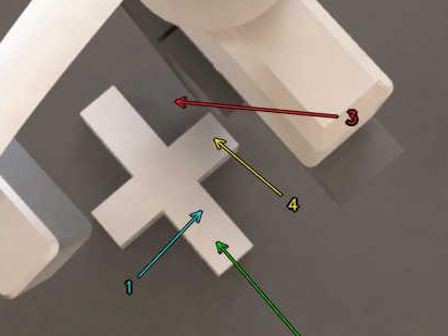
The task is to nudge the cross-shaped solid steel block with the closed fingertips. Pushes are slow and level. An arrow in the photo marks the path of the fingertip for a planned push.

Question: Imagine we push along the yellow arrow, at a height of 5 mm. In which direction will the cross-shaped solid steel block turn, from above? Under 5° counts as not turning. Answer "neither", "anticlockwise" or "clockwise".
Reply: anticlockwise
